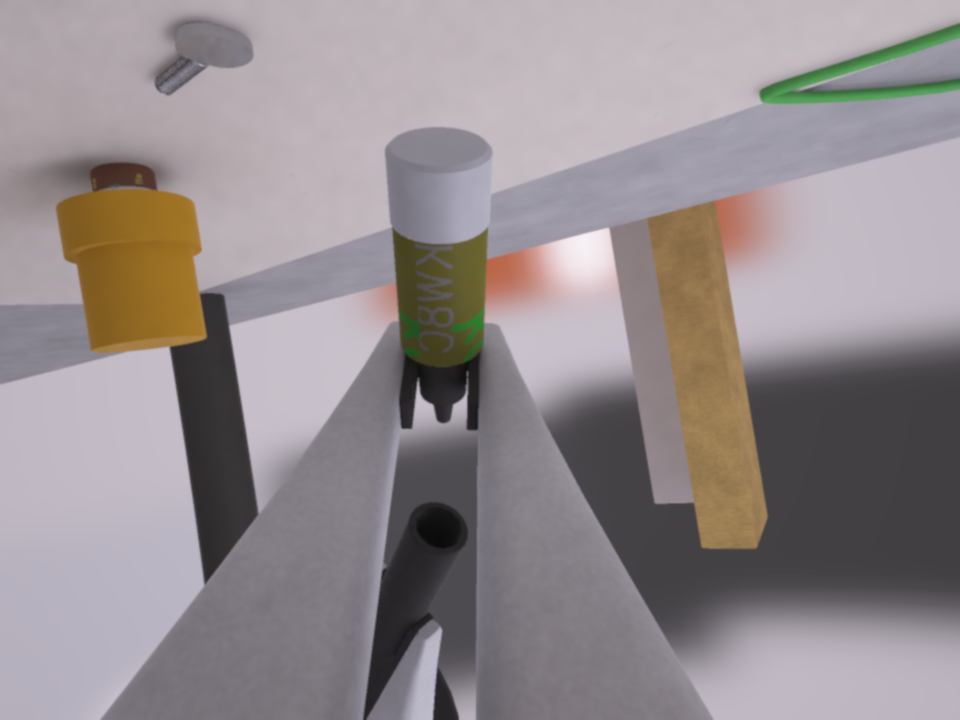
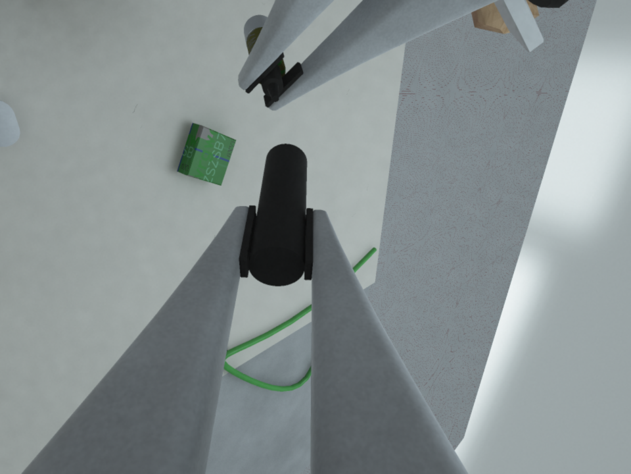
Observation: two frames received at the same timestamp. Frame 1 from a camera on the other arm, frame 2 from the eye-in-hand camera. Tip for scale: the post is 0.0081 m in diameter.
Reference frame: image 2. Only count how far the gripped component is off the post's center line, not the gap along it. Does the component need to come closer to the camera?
No.

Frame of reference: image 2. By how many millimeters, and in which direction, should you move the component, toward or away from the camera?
0.7 mm away from the camera

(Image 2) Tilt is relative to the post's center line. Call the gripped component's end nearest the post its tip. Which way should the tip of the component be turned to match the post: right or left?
Left

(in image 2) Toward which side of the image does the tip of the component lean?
Right

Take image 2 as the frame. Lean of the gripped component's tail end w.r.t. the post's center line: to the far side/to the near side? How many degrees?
near side, 14 deg
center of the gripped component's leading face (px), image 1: (439, 527)
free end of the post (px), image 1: (443, 417)
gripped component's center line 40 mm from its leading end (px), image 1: (391, 623)
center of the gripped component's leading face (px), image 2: (286, 161)
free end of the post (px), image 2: (275, 98)
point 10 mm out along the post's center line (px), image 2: (280, 117)
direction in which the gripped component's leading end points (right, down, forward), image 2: [0.00, -0.66, 0.75]
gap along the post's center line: 31.1 mm
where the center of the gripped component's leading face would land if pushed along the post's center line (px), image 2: (271, 97)
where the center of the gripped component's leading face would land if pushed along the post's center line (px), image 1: (436, 415)
